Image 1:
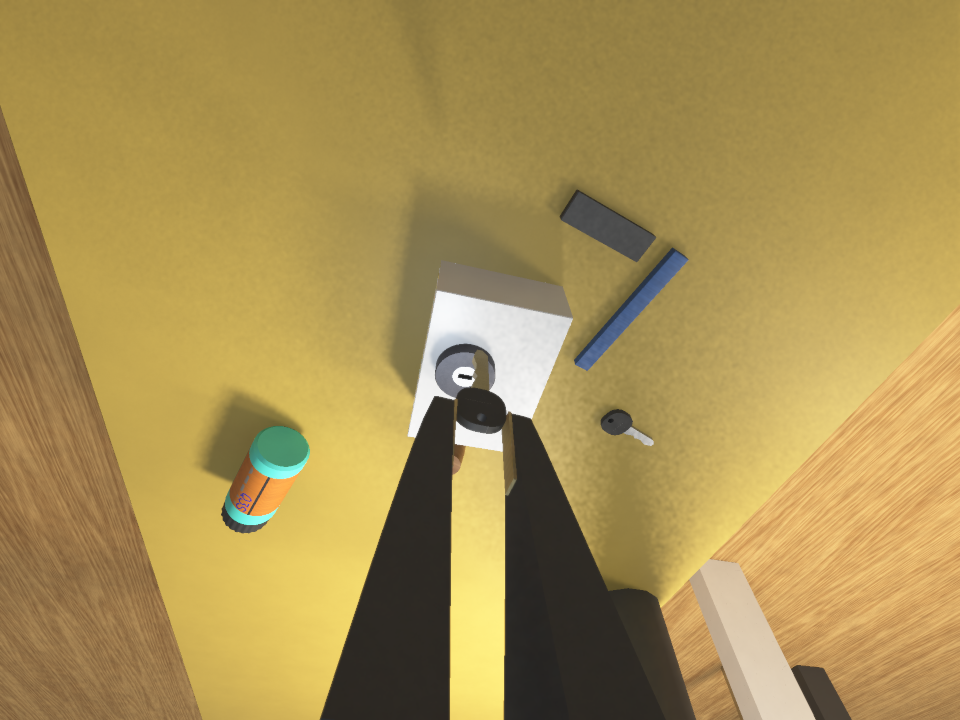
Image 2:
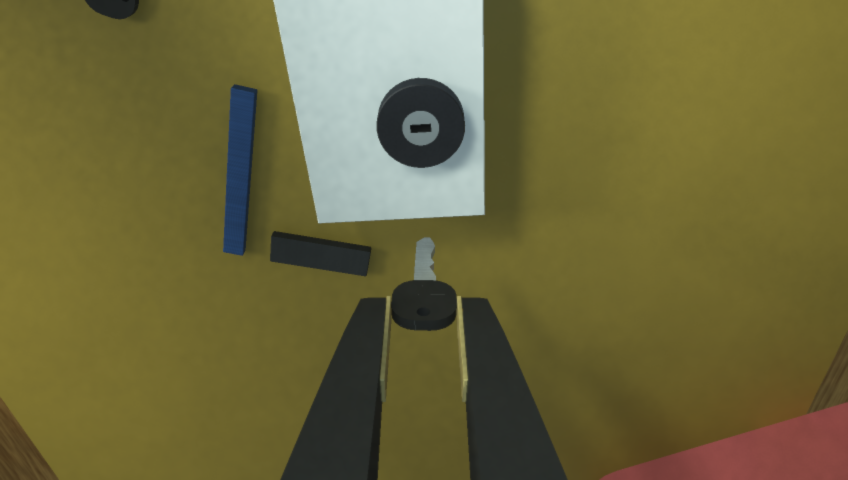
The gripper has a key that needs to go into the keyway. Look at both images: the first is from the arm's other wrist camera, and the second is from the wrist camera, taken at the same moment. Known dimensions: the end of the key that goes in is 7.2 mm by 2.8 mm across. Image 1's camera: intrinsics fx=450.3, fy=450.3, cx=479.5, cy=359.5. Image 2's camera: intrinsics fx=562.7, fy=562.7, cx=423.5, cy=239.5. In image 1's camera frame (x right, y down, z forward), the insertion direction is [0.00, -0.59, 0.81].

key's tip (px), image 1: (478, 352)
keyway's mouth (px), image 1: (465, 376)
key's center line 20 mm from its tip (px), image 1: (479, 382)
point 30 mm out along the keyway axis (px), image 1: (463, 416)
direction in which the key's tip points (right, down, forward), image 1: [-0.01, -0.62, 0.79]
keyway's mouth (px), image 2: (420, 128)
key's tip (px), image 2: (427, 241)
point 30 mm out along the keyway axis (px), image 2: (419, 166)
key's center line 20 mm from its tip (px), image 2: (425, 273)
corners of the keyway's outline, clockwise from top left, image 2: (409, 124), (431, 123), (431, 131), (410, 133)
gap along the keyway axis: 23.7 mm
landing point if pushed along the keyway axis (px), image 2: (427, 206)
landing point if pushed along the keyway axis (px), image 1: (478, 324)
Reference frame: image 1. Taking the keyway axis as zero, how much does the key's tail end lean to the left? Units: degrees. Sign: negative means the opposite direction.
-1
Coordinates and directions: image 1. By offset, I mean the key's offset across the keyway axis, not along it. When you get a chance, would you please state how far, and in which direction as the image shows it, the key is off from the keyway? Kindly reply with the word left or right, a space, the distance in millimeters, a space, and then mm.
right 6.4 mm
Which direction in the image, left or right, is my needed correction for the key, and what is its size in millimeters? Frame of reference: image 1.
Left, 6.4 mm
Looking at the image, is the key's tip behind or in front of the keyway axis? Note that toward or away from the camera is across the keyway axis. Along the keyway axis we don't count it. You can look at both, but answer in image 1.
in front
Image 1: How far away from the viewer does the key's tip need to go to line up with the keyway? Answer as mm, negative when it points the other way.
32.1
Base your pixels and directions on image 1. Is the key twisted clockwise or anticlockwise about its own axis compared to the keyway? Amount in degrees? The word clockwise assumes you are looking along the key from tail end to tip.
4° clockwise
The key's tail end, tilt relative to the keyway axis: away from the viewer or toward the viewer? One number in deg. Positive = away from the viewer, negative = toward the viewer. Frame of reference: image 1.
2
